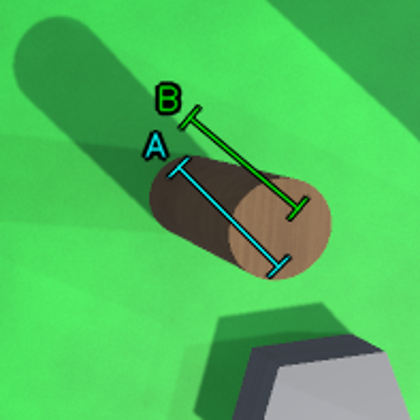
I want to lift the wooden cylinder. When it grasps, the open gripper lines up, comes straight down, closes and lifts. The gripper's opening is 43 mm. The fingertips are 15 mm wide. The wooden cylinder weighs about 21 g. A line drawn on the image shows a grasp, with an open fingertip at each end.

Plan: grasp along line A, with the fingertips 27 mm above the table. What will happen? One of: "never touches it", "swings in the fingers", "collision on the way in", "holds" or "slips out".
holds
